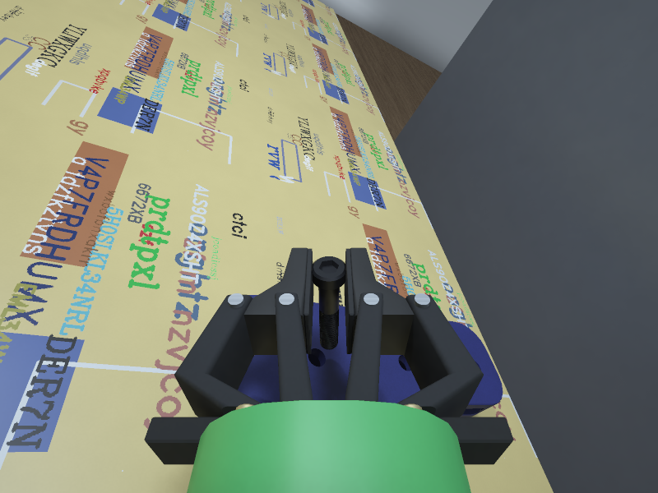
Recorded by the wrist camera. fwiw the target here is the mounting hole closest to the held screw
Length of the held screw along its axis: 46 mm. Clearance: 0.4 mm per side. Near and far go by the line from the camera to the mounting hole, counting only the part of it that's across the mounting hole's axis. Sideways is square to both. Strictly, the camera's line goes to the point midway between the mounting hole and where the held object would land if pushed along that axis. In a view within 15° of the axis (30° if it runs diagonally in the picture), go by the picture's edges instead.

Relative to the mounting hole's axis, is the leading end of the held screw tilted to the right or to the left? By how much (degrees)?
right, 23 degrees

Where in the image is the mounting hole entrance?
(316, 357)

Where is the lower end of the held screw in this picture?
(329, 342)

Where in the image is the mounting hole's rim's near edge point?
(311, 363)

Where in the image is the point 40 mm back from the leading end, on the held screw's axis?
(329, 277)

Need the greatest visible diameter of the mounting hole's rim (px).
20 px

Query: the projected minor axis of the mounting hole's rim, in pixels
16 px

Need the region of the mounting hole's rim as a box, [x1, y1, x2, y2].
[308, 348, 325, 366]

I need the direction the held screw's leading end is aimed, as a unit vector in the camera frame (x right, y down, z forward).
[0.00, 0.75, 0.66]

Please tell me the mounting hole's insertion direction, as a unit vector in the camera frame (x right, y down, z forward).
[-0.46, 0.64, 0.62]

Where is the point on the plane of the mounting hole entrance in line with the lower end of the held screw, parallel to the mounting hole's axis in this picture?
(315, 355)

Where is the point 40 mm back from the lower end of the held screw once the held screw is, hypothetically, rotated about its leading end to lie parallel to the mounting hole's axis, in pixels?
(379, 289)
